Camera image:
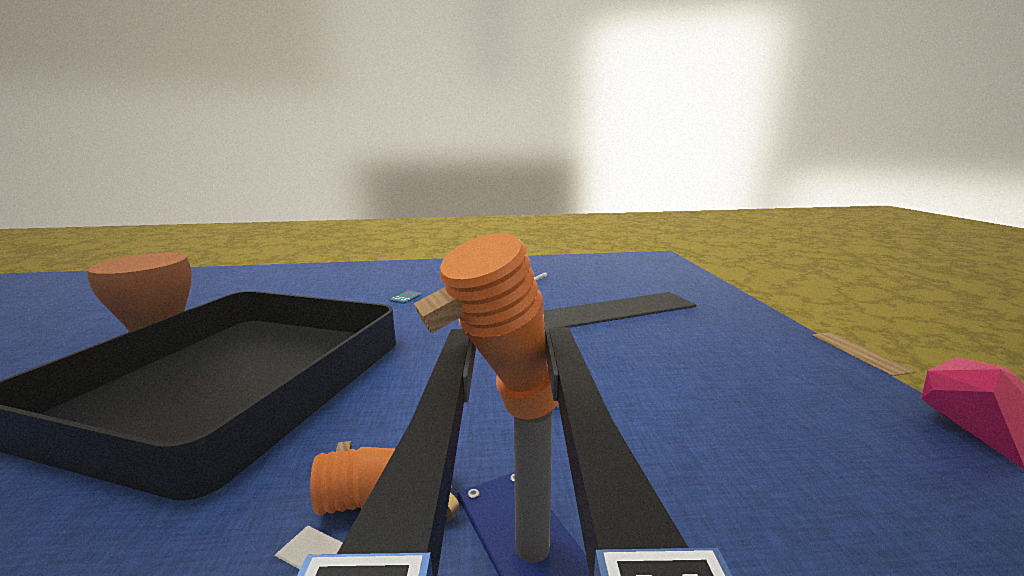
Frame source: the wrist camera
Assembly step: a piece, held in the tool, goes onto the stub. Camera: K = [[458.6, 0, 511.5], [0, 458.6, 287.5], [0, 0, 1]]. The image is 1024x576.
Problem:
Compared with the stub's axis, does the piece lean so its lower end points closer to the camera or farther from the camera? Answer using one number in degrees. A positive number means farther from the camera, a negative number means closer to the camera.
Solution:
15
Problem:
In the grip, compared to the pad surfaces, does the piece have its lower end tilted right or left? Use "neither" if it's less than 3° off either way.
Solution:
right
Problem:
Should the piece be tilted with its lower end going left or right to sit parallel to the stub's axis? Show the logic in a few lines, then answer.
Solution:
Lower end at (533, 395)
50 mm back along its center line: (487, 272)
If it were straight, that would be at (533, 249)
The difference has a component of 44.7 px left
At about 3.47 px/mm, that's 44.7 / 3.47 = 12.9 mm
Its upper end leans asin(12.9 / 50) = 15° that way, so its lower end points right
Answer: left
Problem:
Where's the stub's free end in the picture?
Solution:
(532, 411)
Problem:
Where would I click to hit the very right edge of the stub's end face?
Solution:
(552, 411)
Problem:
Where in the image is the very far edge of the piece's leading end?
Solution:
(531, 375)
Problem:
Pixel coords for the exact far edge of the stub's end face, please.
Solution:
(533, 400)
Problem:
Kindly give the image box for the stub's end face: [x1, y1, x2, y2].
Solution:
[513, 400, 552, 422]
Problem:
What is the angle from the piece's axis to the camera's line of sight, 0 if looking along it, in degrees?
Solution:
45°
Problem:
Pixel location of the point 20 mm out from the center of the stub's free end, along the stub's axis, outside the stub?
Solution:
(533, 357)
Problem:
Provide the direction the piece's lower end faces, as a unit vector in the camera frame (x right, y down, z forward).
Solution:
[0.28, 0.80, 0.52]
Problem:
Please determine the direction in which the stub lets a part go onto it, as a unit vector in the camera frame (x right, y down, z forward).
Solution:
[0.01, 0.95, 0.32]
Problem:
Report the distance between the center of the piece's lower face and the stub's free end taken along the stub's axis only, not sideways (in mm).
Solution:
6.0 mm
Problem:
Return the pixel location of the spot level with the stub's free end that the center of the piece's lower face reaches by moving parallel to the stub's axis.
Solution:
(533, 411)
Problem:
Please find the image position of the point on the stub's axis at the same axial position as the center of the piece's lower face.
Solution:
(533, 395)
